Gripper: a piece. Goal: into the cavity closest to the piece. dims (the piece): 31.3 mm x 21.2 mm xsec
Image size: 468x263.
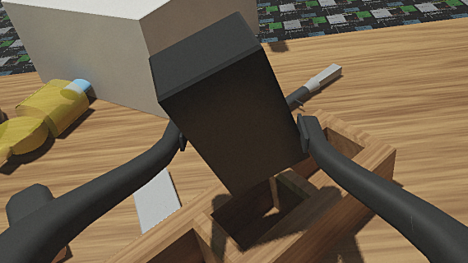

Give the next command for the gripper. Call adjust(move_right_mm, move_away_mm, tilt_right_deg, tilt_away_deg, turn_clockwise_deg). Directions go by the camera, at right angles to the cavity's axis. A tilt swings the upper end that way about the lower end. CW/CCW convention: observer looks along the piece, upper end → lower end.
adjust(-5.2, -3.2, 14, 10, -23)
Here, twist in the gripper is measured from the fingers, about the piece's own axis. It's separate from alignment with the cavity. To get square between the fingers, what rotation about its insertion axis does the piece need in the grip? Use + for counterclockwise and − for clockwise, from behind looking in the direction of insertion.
-20°
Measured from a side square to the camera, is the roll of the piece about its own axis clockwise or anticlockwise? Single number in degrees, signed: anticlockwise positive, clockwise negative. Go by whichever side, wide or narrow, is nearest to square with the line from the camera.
-5
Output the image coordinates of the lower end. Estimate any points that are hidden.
(262, 156)
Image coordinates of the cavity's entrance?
(256, 204)
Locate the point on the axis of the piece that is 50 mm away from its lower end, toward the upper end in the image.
(209, 66)
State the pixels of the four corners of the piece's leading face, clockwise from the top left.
(221, 155), (286, 121), (307, 157), (235, 194)
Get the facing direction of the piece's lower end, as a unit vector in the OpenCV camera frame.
[0.35, 0.66, 0.66]
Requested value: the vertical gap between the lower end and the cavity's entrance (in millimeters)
23 mm
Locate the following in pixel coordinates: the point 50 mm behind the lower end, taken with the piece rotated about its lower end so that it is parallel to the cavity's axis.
(245, 40)
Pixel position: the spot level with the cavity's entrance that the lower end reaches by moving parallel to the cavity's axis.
(268, 195)
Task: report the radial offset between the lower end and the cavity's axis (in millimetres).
6 mm
